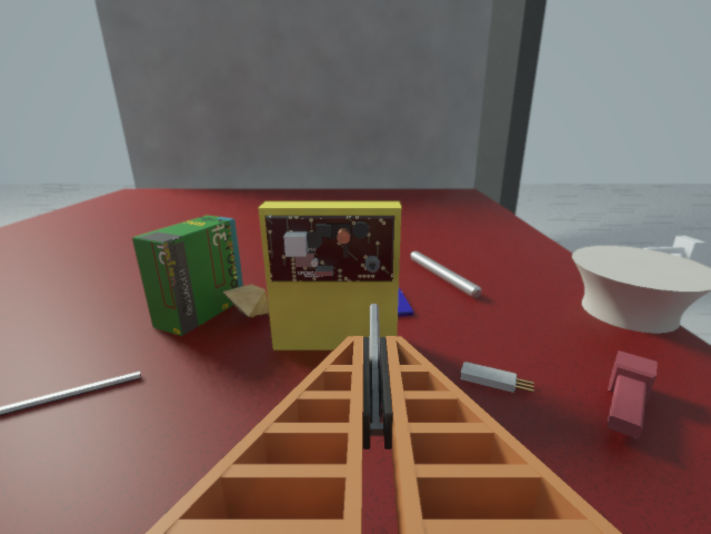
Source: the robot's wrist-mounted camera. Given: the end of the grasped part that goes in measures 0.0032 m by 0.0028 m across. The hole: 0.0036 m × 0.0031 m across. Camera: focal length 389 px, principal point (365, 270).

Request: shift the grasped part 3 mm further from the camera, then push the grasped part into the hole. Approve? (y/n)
No. That move goes the wrong way. Tilt the grasped part's back end 6 deg nearer to the camera, pivoting on its tip. Shift the grasped part 3 mm nearer to the camera. Then guide it straight in.

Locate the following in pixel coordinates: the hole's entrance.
(372, 266)

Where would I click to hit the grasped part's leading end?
(374, 306)

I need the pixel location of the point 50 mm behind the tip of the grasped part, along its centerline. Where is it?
(375, 419)

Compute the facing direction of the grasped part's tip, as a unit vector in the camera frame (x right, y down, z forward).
[0.01, -0.47, 0.88]

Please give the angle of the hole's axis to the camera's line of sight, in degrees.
21 deg

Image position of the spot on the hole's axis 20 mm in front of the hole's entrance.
(373, 285)

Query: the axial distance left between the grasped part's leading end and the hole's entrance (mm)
31 mm

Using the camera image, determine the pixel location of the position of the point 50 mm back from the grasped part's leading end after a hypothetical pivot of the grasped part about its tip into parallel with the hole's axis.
(378, 402)

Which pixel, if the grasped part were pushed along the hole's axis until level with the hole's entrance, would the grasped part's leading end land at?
(372, 273)

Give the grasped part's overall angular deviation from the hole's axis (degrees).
6 deg
